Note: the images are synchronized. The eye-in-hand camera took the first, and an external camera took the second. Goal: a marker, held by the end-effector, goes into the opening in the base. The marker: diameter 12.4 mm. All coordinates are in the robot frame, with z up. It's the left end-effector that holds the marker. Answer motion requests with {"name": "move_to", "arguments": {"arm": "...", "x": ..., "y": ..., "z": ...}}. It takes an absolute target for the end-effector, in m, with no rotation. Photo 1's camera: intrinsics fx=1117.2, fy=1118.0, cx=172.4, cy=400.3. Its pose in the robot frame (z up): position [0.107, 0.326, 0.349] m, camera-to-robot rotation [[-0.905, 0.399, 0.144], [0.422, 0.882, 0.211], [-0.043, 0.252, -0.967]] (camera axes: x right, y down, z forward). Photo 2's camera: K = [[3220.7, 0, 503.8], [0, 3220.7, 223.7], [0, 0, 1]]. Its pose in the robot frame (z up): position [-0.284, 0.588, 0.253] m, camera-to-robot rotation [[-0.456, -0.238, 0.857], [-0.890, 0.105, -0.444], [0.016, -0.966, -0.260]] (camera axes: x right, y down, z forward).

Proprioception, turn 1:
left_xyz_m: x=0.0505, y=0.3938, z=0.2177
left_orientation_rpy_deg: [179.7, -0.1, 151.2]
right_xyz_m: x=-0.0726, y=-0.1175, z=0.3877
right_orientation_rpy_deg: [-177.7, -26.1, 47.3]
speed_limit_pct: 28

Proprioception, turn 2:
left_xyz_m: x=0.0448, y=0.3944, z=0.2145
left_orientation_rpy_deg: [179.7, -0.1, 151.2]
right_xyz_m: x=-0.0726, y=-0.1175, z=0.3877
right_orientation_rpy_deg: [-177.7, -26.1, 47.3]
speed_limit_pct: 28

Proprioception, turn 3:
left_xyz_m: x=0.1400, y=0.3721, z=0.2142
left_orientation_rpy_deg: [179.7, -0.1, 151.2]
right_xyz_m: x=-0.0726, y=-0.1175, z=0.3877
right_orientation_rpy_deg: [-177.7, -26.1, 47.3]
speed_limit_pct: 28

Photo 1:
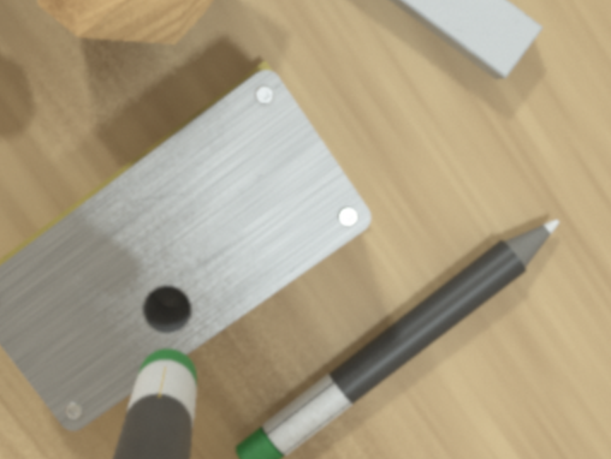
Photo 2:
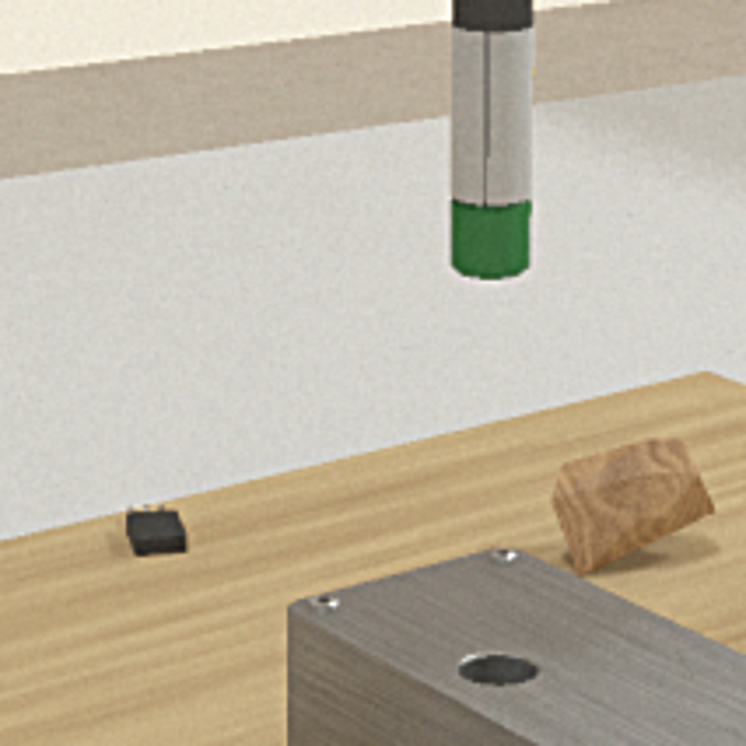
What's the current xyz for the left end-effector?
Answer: x=0.1400, y=0.3721, z=0.2142
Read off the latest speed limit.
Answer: 28%
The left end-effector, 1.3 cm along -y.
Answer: {"name": "move_to", "arguments": {"arm": "left", "x": 0.1400, "y": 0.3591, "z": 0.2142}}
